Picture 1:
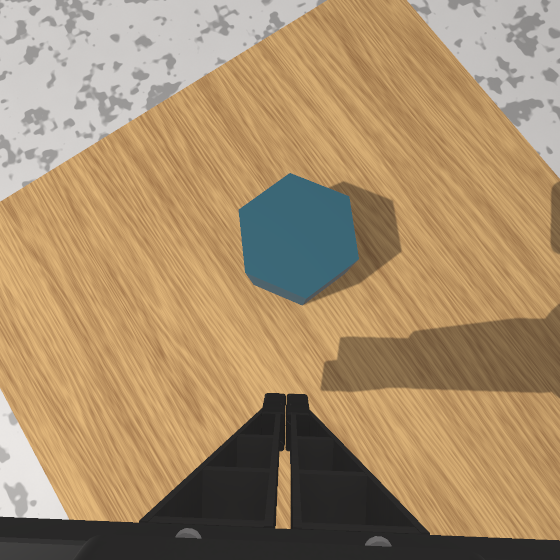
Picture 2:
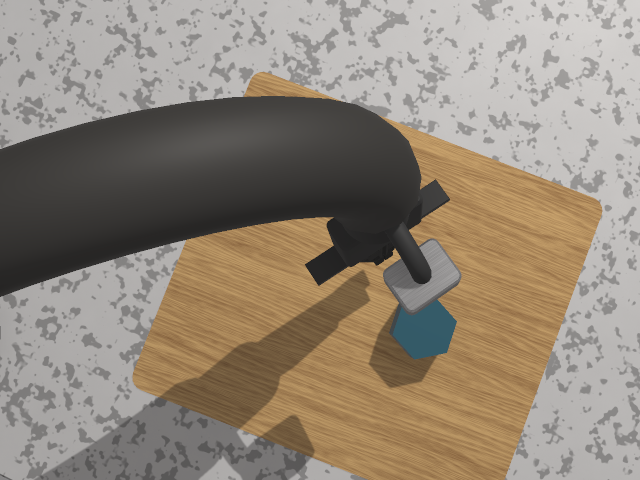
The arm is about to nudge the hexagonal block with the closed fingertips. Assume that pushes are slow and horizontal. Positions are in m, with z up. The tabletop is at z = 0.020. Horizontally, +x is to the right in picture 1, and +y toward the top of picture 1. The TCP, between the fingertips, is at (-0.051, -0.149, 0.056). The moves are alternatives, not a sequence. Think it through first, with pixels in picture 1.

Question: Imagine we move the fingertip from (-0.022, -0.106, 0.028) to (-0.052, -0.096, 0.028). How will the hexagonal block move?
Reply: Center of mass: (296, 245)
Path: (342, 311) to (284, 292)
Looking along the push, its line passes 0.023 m left of the center of mass.
Pushing on the left turns it clockwise.
Answer: It slides, and turns clockwise by about 35° (seen from above).

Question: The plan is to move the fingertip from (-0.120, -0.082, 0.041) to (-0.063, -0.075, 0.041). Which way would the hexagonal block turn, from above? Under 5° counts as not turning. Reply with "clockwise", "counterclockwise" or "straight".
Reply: Center of mass: (296, 245)
Path: (146, 260) to (262, 247)
Looking along the push, its line passes 0.001 m left of the center of mass.
That leaves almost no lever to turn it.
Answer: straight

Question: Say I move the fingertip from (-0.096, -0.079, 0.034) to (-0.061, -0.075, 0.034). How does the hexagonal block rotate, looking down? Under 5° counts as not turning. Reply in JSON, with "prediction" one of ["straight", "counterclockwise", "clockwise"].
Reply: Center of mass: (296, 245)
Path: (198, 257) to (267, 249)
Looking along the push, its line passes 0.001 m left of the center of mass.
That leaves almost no lever to turn it.
Answer: {"prediction": "straight"}

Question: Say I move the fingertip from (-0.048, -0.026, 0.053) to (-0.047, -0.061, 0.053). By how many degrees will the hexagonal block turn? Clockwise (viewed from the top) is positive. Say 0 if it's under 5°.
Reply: Center of mass: (296, 245)
Path: (291, 141) to (295, 210)
The line of the push goes through the center of mass.
That leaves almost no lever to turn it.
Answer: 0

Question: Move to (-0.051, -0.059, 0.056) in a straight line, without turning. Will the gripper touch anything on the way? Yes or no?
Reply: Path of the gripper's tip: (285, 410) to (285, 203)
Height above the table: 0.036 m to 0.036 m
After 0.040 m, a finger hits the hexagonal block at (304, 298).
Answer: Yes
